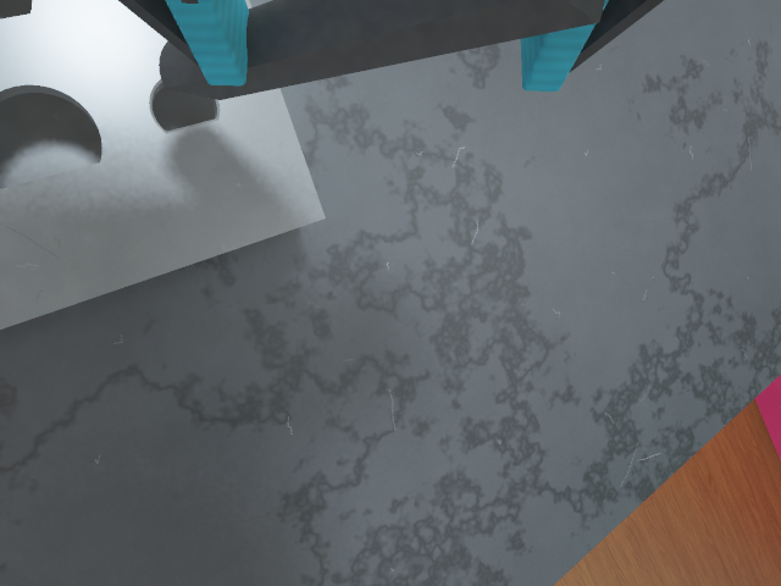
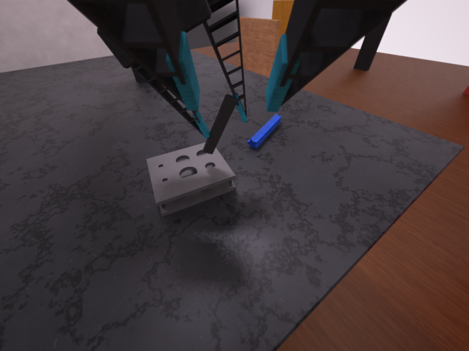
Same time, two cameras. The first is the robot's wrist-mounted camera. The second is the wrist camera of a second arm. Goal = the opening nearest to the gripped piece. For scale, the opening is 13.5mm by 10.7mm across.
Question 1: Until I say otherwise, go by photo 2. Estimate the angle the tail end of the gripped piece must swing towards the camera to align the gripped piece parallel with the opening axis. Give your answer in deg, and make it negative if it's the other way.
-8
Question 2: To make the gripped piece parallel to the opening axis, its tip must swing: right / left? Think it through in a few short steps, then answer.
Tip at (207,151)
50 mm back along its center line: (222,117)
If it were straight, that would be at (201,113)
The difference has a component of 19.8 px right
At about 0.94 px/mm, that's 19.8 / 0.94 = 21.1 mm
Its tail end leans asin(21.1 / 50) = 25° that way, so its tip points left
=> right
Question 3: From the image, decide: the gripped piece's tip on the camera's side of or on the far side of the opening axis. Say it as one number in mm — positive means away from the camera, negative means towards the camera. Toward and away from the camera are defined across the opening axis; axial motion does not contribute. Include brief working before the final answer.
Photo 2: tip at (207,151), opening at (210,165)
Photo 1: tip at (193,73), opening at (185,106)
Let g be the gap along the axis, d the offset away from photo 2's camera, and s the offset to the right in photo 2
s ≈ 0.0 mm
In photo 2 it looks 17.9 mm out along the axis: 0.76 g + 0.64 d = 17.9
In photo 1 it looks 6.1 mm out along the axis: 0.26 g + 0.91 d + 0.32 s = 6.1
Solving: g = 23.6 mm, d = 0.0 mm
=> 0.0
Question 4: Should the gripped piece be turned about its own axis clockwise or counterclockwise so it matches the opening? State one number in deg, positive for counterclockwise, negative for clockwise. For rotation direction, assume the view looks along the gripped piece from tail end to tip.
19
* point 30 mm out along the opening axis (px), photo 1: (196,60)
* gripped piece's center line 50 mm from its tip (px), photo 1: (401,16)
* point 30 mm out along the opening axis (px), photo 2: (207,146)
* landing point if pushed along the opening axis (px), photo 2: (210,165)
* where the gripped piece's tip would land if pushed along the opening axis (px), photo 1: (185,107)
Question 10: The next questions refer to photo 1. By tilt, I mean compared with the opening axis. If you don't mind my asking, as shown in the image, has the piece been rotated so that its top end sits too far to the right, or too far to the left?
Its top end sits 26° too far to the right.
